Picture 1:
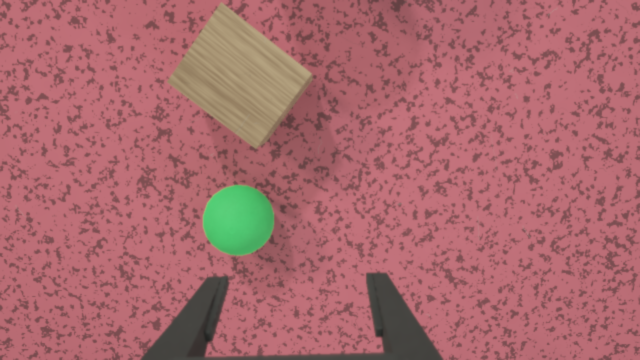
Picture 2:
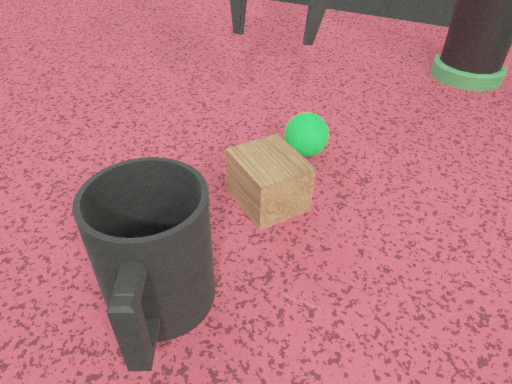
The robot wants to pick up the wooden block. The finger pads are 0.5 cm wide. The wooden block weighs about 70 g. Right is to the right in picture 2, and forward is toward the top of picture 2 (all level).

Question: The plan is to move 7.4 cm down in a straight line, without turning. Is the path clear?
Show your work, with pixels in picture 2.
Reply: Path of the gripper's tip: (272, 39) to (268, 116)
Height above the table: 10.5 cm to 3.1 cm
After 6.4 cm, a finger hits the ball at (303, 113).
Answer: No.
